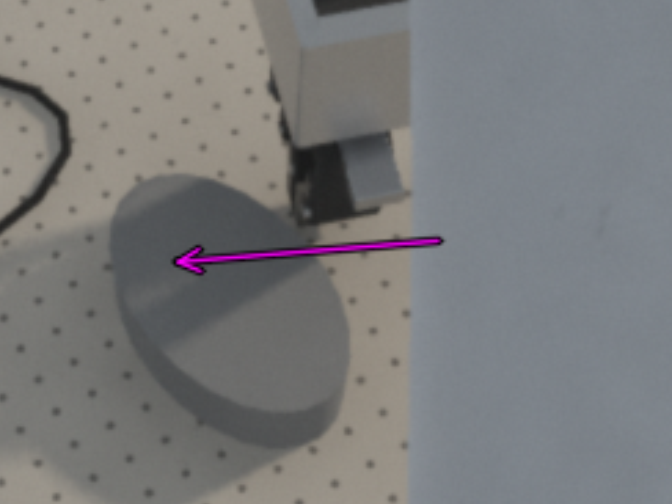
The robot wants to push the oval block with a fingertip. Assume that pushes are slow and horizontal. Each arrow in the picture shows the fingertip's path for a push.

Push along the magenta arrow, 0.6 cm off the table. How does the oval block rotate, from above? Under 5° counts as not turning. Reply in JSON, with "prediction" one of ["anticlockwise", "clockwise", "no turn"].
{"prediction": "anticlockwise"}
